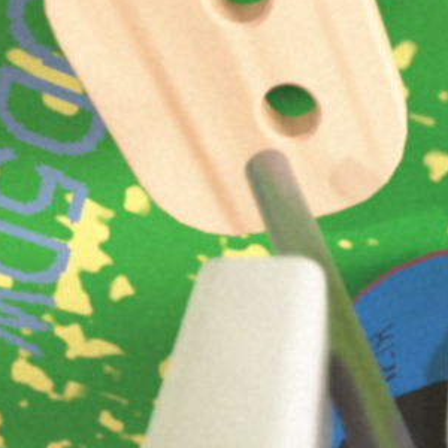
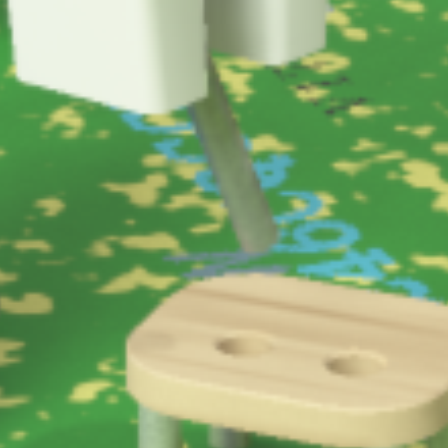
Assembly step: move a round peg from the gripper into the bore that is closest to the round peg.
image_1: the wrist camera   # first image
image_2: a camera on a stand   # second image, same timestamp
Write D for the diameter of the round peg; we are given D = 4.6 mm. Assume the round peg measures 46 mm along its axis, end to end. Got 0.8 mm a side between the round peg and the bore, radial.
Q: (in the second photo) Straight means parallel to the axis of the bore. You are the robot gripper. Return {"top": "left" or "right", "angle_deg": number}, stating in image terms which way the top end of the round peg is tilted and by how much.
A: {"top": "left", "angle_deg": 18}

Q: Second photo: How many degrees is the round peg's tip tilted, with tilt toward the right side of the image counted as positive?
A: 18°

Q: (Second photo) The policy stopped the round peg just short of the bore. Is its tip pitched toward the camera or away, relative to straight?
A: Its tip is pitched away from the camera.

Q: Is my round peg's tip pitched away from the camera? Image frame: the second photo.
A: Yes.

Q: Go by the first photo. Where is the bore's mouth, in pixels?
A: x=288, y=113

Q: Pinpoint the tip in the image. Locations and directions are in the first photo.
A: x=267, y=168

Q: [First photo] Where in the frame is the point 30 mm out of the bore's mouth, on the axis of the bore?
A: x=260, y=298

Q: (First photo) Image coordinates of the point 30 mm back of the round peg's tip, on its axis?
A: x=365, y=408

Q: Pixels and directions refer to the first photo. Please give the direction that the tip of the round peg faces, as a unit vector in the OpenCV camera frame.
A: [-0.29, -0.77, 0.57]

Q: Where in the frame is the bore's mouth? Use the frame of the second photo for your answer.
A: x=245, y=343

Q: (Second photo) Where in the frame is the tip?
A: x=260, y=240

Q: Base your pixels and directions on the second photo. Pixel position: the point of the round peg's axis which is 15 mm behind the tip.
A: x=218, y=131

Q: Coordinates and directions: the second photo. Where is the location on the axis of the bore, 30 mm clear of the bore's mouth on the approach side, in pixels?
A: x=245, y=92

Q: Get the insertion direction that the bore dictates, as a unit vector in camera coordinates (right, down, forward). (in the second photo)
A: [0.01, 0.90, 0.45]

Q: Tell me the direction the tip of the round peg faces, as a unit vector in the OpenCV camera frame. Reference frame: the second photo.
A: [0.32, 0.76, 0.57]

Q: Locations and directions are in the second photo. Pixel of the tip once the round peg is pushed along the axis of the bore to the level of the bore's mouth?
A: x=260, y=343

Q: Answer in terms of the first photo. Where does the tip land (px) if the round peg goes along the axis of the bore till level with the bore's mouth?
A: x=278, y=101

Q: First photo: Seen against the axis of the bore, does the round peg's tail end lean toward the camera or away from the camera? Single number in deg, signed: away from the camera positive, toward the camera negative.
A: 3

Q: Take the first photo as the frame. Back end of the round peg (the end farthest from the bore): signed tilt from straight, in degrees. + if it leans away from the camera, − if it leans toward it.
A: 3°
